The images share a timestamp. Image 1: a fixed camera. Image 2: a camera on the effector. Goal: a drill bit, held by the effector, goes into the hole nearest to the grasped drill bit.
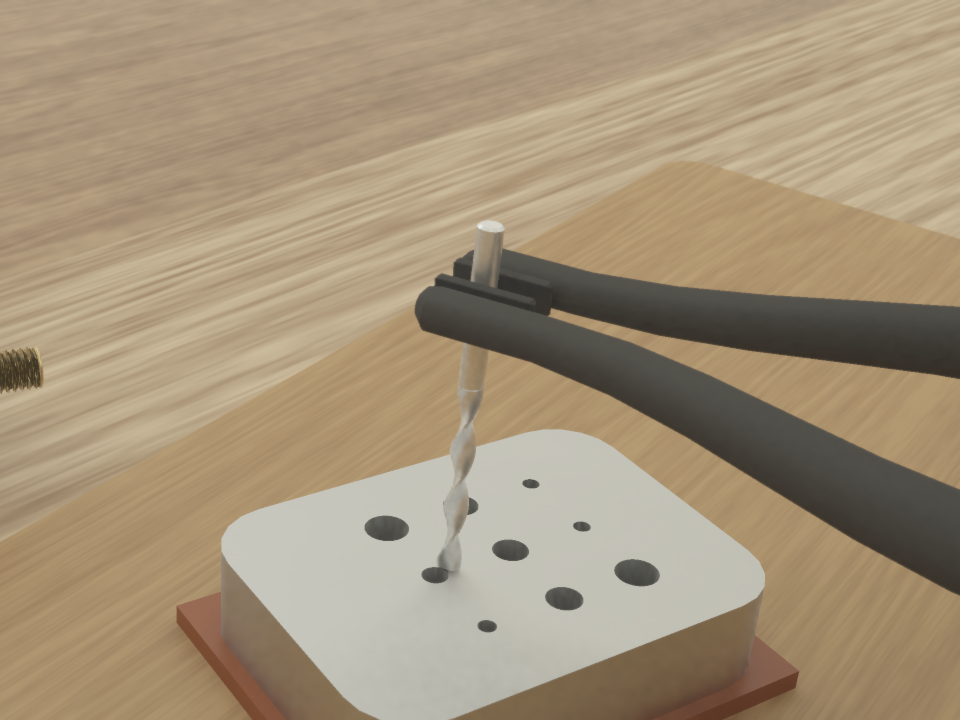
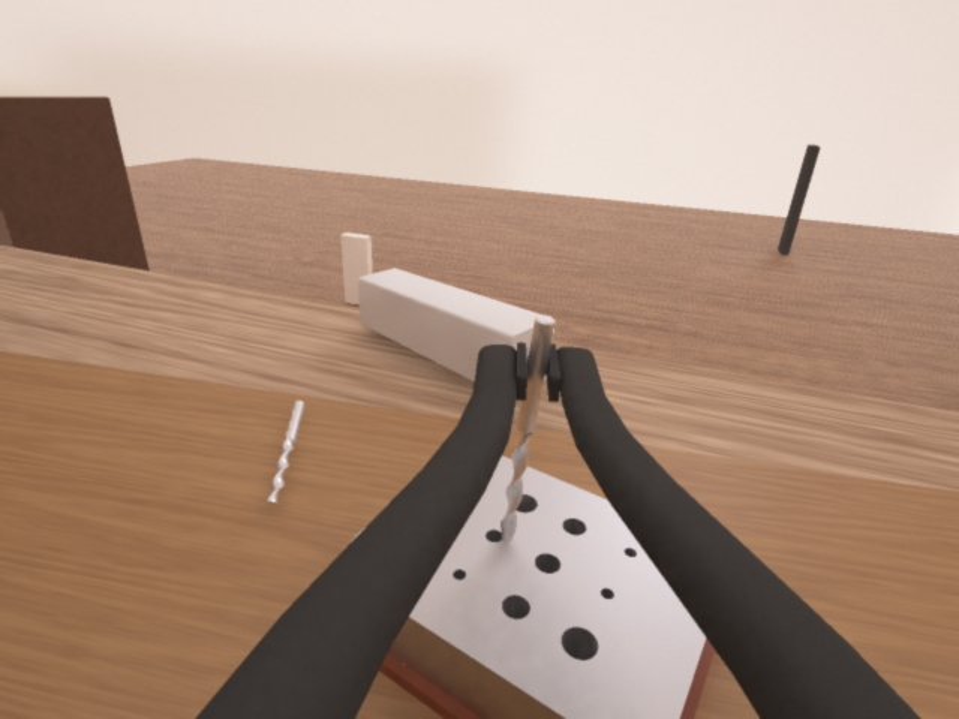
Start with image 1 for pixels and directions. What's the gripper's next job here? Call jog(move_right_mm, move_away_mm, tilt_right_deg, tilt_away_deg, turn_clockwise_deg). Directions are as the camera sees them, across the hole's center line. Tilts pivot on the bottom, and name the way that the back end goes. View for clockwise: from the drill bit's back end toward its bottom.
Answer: jog(-1.9, -2.1, -2, -3, 0)
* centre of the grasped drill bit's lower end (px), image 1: (448, 566)
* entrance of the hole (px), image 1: (434, 575)
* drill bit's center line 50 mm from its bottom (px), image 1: (487, 257)
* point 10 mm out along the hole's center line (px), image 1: (439, 519)
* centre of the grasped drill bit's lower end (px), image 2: (505, 538)
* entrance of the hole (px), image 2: (494, 536)
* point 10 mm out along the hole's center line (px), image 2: (496, 502)
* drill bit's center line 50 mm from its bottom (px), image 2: (541, 342)
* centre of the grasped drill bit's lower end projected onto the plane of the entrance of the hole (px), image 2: (505, 539)
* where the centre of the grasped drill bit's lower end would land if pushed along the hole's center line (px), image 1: (448, 568)
